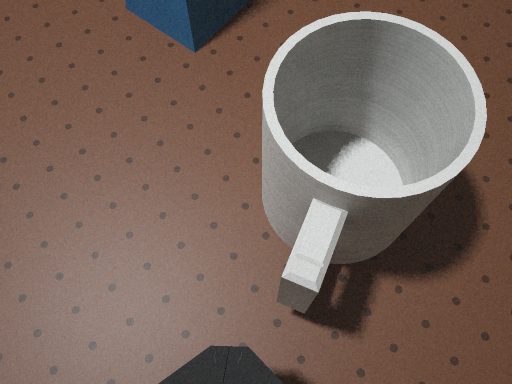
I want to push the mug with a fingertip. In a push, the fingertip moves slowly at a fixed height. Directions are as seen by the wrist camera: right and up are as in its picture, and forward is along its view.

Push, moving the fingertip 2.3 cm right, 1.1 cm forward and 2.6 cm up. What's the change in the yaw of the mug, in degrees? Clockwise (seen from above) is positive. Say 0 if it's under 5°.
0

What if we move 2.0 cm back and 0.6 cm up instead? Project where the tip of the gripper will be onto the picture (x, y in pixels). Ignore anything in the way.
[225, 358]

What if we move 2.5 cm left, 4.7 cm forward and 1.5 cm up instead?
[176, 278]
